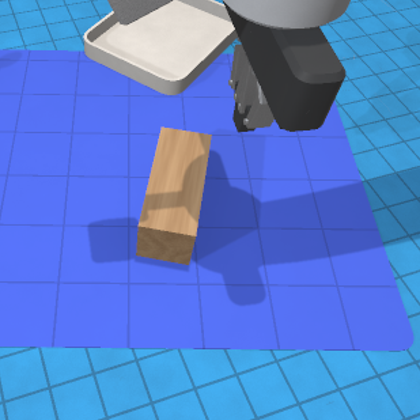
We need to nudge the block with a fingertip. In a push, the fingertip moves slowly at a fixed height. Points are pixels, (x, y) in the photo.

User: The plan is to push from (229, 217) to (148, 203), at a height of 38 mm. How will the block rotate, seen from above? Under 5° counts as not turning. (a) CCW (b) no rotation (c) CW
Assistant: c
